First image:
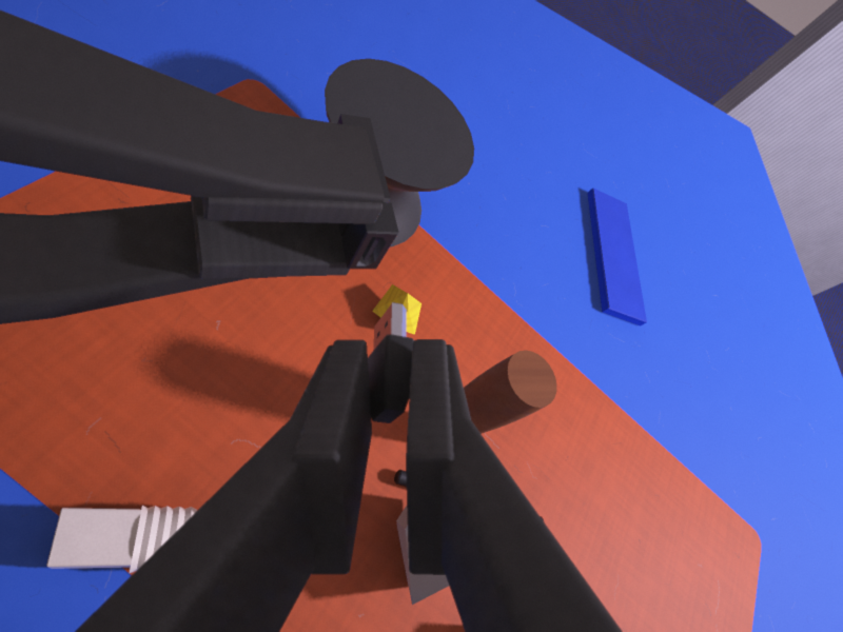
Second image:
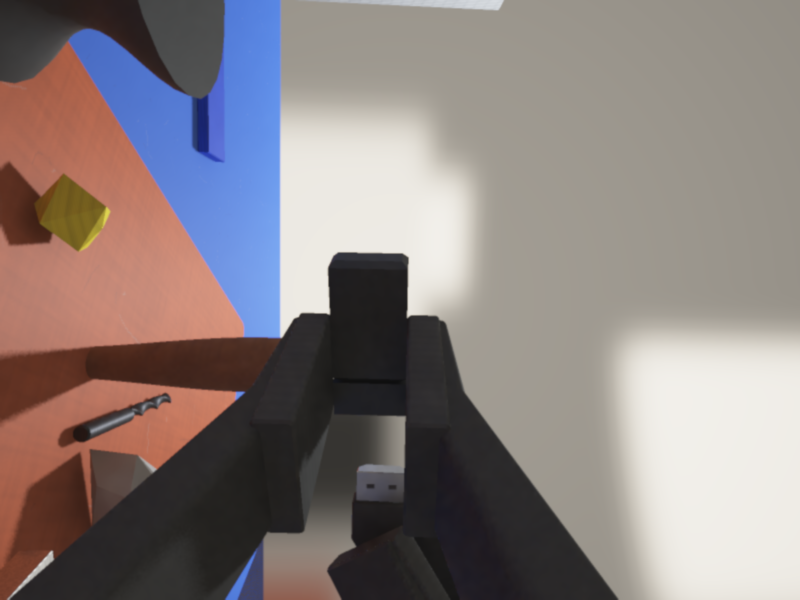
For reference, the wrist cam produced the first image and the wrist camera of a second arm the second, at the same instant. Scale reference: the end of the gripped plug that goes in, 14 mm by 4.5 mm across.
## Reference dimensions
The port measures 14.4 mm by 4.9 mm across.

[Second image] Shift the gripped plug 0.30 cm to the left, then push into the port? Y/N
No. Swing the gripped plug's back end 2° to the right and 14° further from the camera, pivoting on its leading end. Then make that move, and guide it straight in.
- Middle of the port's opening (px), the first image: (372, 252)
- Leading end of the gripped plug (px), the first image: (391, 315)
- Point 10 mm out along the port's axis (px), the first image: (379, 283)
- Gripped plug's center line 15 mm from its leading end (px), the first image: (389, 370)
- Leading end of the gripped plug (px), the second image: (382, 468)
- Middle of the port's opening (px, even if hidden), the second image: (371, 406)
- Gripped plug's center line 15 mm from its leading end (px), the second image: (380, 516)
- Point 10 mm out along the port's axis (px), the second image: (371, 436)
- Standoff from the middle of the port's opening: 2.11 cm
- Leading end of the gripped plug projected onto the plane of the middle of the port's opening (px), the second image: (382, 406)
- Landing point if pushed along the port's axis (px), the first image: (375, 246)
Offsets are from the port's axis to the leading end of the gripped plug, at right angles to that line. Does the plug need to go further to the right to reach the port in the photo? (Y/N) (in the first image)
N
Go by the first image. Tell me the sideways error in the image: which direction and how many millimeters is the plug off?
Right, 1.2 mm
